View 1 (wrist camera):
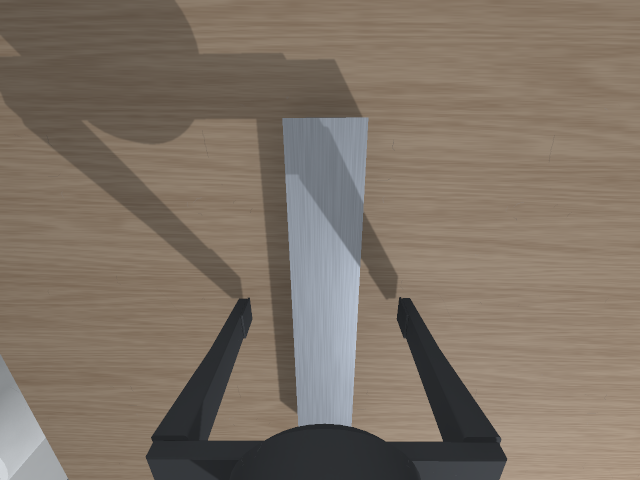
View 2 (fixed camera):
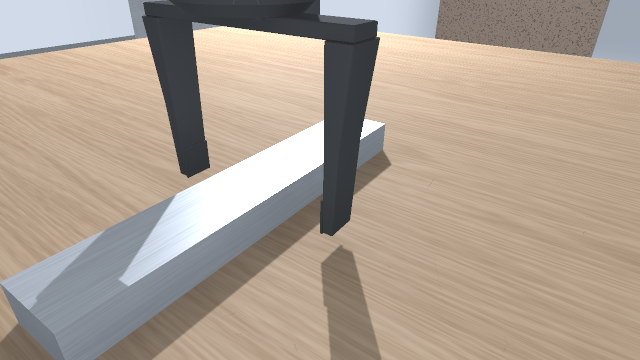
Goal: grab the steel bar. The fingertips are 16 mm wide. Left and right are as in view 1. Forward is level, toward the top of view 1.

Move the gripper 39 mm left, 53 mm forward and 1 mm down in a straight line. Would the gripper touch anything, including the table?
Yes.
